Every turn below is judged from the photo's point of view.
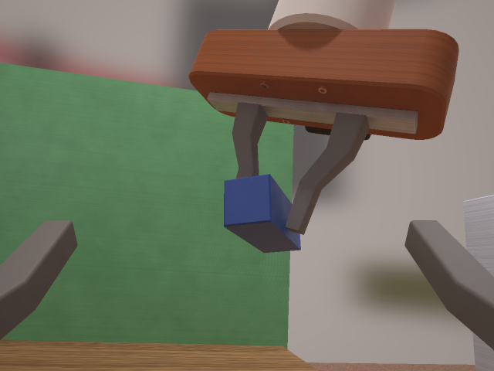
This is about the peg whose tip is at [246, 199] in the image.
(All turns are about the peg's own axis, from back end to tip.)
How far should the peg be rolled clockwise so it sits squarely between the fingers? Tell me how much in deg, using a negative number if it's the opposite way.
21.2
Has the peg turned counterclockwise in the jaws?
Yes
